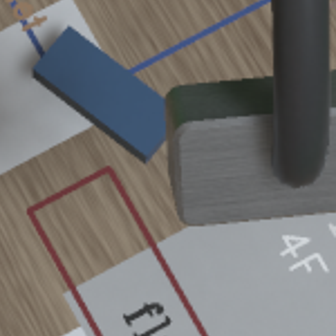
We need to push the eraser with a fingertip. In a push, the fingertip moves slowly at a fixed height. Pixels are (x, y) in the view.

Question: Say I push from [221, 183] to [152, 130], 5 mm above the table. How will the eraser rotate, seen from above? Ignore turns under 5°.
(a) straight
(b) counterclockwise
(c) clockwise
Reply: a
